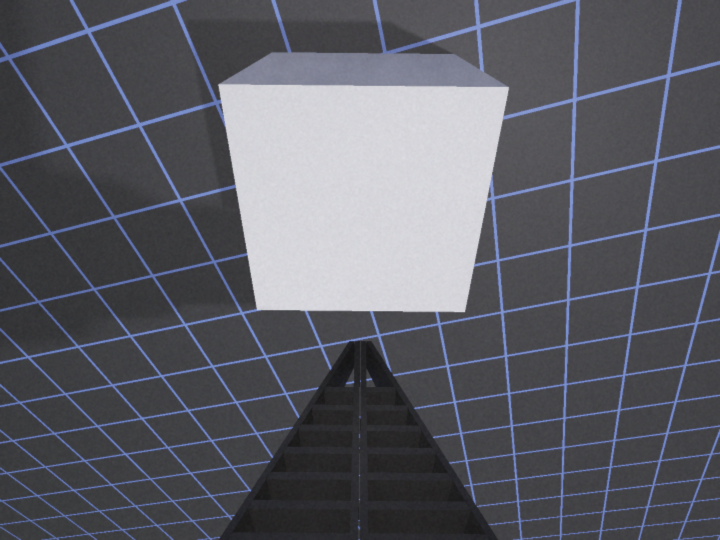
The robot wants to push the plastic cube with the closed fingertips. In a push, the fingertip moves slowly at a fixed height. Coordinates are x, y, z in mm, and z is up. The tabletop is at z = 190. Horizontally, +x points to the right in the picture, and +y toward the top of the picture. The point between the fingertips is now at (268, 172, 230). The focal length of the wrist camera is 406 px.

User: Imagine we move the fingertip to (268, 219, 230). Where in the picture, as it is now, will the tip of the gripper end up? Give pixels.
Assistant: (360, 211)

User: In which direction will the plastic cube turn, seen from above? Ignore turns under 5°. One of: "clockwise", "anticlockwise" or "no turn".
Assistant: no turn
